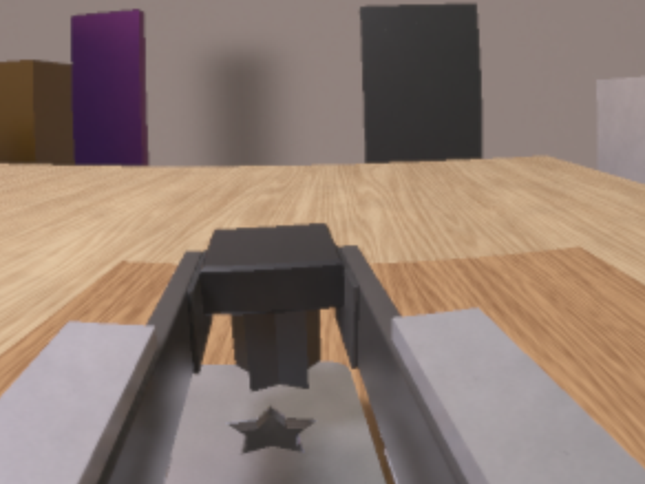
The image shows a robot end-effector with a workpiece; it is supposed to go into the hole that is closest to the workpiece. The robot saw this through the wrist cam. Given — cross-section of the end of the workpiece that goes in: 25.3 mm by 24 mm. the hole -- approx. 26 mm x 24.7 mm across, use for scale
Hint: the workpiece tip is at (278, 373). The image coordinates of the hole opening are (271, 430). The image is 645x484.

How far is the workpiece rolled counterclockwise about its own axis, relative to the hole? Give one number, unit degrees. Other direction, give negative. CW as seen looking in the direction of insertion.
0
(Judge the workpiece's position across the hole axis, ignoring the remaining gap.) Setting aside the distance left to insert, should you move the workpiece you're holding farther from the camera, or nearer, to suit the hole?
Nearer
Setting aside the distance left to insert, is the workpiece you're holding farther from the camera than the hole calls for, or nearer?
Farther
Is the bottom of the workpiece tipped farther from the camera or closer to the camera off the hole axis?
farther
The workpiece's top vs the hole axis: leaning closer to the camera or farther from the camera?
closer
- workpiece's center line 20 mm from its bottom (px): (274, 313)
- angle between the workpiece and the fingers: 87°
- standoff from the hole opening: 16 mm
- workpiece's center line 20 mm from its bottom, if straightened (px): (276, 311)
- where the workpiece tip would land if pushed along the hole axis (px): (280, 417)
